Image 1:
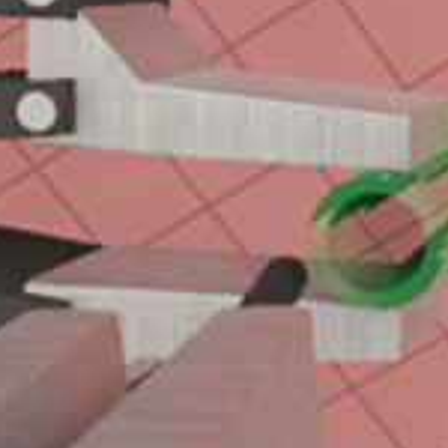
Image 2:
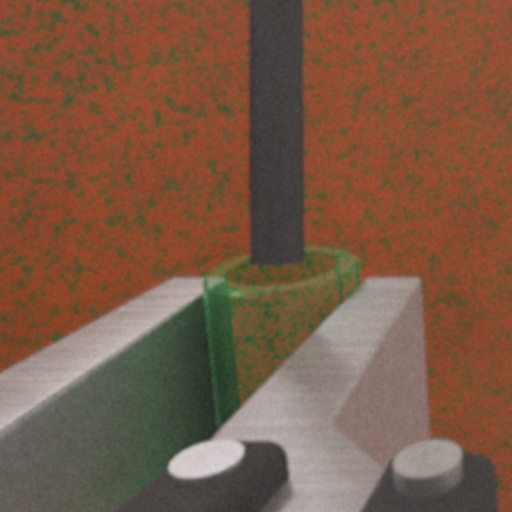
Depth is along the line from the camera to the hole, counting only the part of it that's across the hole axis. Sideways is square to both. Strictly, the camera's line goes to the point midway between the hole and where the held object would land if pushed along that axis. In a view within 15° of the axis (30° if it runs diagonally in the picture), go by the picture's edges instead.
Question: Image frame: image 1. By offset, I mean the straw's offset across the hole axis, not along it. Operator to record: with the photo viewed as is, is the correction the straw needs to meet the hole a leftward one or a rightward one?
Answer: Rightward
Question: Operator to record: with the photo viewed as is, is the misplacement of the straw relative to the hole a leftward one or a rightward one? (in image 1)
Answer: Leftward
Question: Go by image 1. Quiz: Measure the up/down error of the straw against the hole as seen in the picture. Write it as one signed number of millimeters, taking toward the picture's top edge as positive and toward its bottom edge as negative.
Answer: -3 mm
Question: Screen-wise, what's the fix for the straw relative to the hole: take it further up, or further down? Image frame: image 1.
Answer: Take it further up on the screen.
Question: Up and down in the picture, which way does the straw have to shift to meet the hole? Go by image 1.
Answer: Up
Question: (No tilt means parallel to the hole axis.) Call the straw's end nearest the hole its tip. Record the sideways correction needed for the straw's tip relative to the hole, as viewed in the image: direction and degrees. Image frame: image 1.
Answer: Right, 11°
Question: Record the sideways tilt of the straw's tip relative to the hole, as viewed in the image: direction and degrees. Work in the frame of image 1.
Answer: Left, 11°
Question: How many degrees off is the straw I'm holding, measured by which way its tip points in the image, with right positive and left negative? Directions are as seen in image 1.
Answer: -11°
